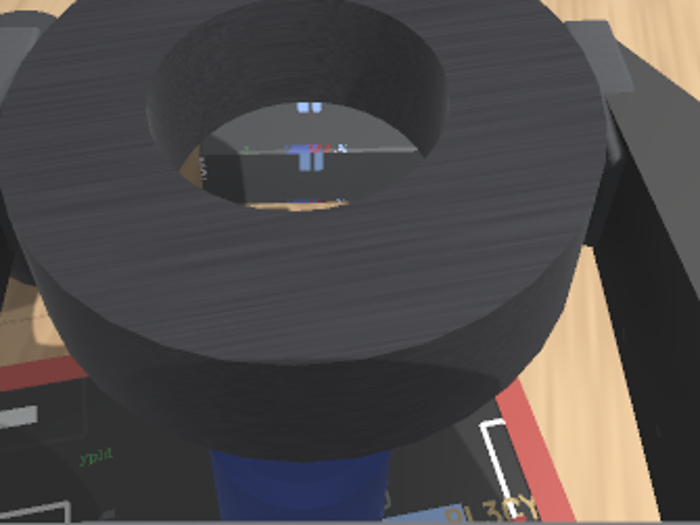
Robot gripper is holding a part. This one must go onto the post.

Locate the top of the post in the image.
[299, 403]
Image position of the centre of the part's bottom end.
[303, 197]
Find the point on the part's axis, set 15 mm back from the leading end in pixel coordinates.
[298, 114]
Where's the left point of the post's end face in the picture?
[221, 404]
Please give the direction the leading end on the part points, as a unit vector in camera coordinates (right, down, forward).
[0.05, 0.75, 0.66]
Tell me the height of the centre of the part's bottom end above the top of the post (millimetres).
14.0 mm
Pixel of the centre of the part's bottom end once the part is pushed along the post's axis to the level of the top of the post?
[303, 263]
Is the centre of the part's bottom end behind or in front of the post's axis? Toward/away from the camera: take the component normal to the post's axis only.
Behind
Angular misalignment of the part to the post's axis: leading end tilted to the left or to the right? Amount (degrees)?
Right, 2°
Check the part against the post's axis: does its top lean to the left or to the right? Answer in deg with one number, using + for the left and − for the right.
2
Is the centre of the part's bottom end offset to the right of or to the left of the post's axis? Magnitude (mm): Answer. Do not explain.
Right, 0.7 mm
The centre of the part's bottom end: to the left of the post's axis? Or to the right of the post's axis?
Right
